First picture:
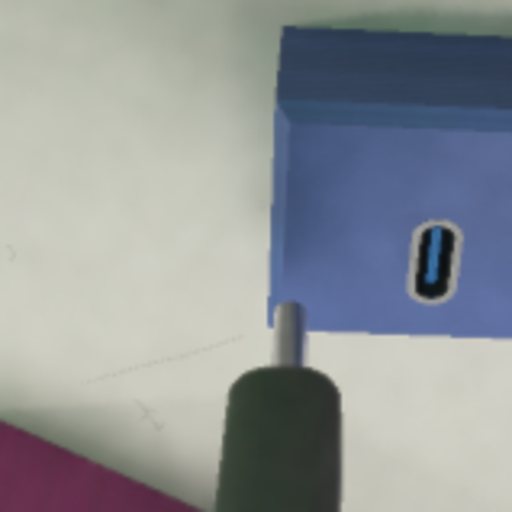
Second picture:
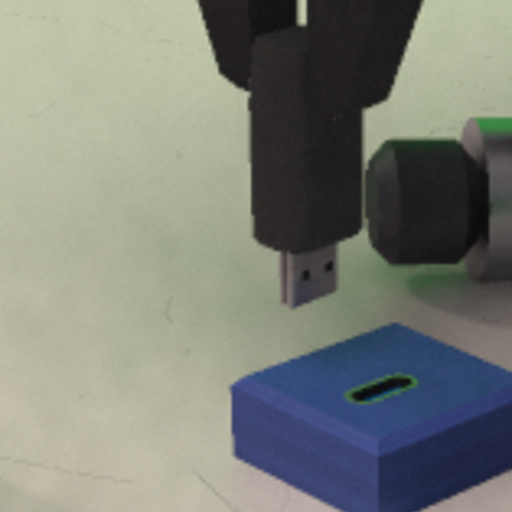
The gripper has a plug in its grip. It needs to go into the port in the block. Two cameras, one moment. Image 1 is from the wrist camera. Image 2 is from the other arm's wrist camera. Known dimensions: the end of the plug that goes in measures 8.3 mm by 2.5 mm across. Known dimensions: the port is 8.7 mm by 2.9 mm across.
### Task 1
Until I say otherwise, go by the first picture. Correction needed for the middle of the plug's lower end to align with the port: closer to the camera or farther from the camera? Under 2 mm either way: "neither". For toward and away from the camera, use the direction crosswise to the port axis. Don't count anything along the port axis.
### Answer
neither
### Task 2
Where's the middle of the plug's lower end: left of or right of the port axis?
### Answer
left
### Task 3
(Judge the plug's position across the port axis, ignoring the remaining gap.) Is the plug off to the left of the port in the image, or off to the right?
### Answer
It's off to the left.
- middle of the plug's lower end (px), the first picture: (292, 335)
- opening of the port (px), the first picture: (434, 262)
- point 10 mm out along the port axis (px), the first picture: (440, 372)
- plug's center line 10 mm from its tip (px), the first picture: (283, 460)
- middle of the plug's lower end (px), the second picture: (309, 297)
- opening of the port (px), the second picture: (381, 389)
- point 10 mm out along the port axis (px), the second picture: (383, 301)
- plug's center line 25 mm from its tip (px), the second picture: (306, 61)
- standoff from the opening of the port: 7 mm
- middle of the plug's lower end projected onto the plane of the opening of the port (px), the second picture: (309, 358)
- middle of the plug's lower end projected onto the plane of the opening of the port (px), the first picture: (297, 259)
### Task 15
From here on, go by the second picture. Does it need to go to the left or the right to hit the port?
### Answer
right
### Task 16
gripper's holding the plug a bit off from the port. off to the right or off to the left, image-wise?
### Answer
to the left
